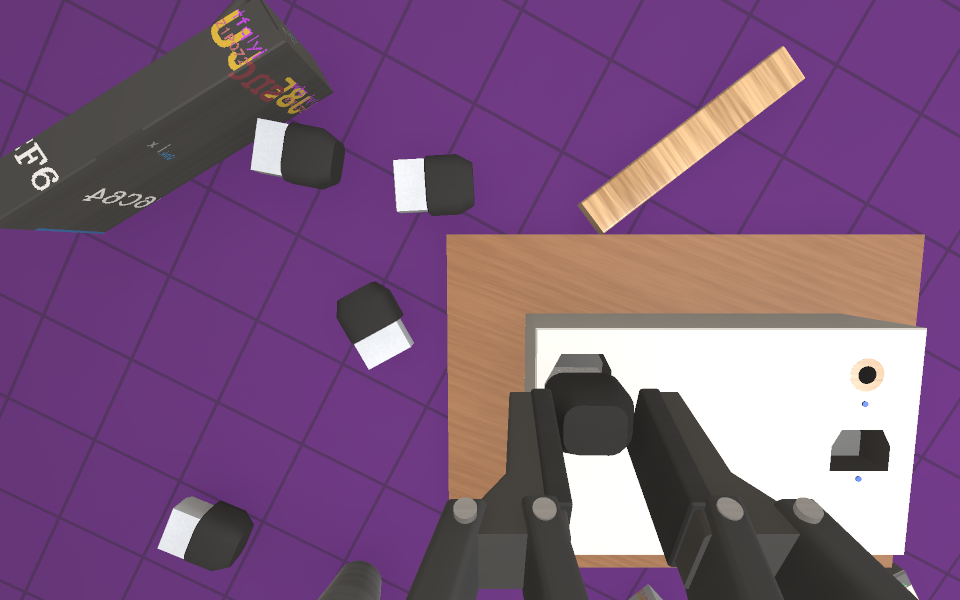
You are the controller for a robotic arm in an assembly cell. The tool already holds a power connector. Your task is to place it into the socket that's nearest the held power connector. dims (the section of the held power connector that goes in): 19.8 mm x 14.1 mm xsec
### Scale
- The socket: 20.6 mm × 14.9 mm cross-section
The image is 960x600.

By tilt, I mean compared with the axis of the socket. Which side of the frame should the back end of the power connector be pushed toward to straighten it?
Right
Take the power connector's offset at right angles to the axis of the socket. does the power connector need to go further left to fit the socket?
no
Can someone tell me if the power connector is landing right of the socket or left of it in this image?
It's landing left of it.
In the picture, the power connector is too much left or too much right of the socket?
Too much left
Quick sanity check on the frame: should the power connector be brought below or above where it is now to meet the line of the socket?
Above
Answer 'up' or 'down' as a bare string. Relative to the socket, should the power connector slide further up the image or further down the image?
up
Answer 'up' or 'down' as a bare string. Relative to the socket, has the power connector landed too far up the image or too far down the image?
down
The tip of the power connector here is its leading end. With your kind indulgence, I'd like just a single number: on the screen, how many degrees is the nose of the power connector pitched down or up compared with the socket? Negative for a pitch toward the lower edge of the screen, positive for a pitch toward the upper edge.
+4°
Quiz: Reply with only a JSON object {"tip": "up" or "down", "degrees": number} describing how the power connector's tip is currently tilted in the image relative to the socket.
{"tip": "up", "degrees": 4}
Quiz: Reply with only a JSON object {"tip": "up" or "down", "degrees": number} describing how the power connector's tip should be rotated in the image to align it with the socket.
{"tip": "down", "degrees": 4}
